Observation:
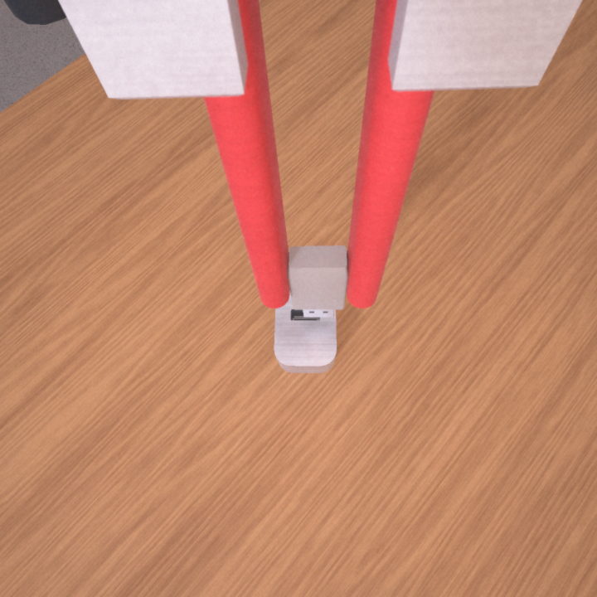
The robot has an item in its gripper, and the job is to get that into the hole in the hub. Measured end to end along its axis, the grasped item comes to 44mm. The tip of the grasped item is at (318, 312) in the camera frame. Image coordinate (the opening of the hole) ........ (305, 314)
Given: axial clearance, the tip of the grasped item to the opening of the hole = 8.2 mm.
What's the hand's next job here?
Swing the item's top 4 degrees towards the camera, pivoting on its tip. Shift the item 5.6 mm left and 1.8 mm away from the camera. Then push it straight in.
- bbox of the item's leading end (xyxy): [303, 307, 333, 317]
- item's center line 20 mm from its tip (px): (318, 290)
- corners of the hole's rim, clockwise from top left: (290, 309), (320, 309), (320, 320), (290, 320)
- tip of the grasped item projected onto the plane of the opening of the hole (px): (318, 318)
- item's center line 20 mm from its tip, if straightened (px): (318, 294)
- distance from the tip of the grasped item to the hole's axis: 5.9 mm
